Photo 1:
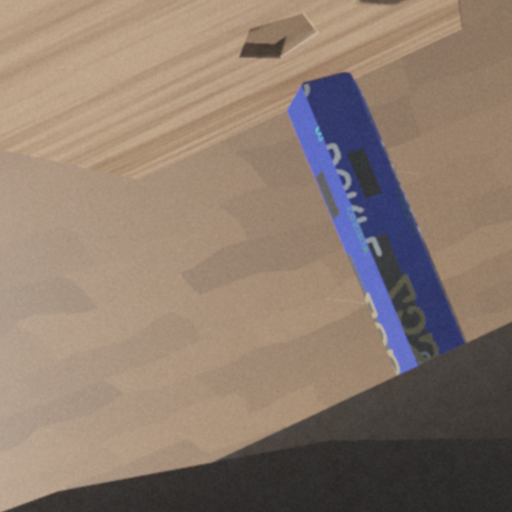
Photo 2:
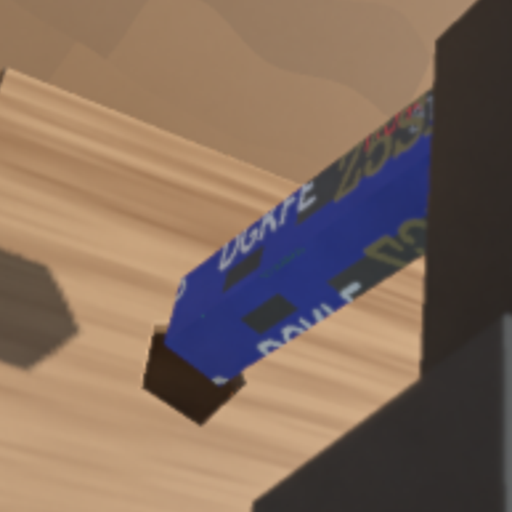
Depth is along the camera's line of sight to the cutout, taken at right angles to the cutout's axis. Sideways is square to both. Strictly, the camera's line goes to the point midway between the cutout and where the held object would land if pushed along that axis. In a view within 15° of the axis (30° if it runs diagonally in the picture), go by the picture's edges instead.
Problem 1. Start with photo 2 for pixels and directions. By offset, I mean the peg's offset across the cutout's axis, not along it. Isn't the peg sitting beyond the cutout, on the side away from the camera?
No

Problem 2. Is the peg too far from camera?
No

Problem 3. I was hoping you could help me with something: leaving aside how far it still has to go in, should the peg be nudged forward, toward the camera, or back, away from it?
back

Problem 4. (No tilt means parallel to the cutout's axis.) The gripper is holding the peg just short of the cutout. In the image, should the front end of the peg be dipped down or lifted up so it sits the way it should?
down

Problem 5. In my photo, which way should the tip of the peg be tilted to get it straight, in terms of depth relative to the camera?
Toward the camera

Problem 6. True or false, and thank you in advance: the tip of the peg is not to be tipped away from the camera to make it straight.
True
